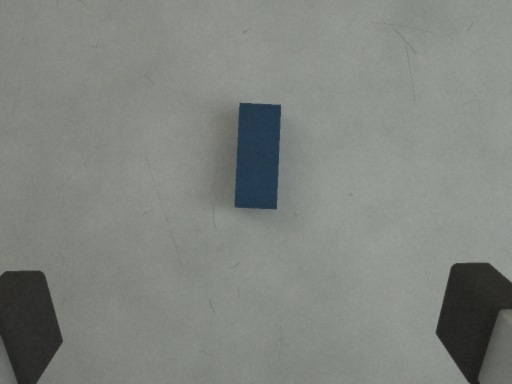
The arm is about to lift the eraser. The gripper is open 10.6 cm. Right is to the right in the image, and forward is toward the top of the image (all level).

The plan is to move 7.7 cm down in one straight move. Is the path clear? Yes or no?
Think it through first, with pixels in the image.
Path of the gripper's tip: (250, 304) to (250, 263)
Height above the table: 10.0 cm to 2.3 cm
Nothing is in the way.
Answer: Yes
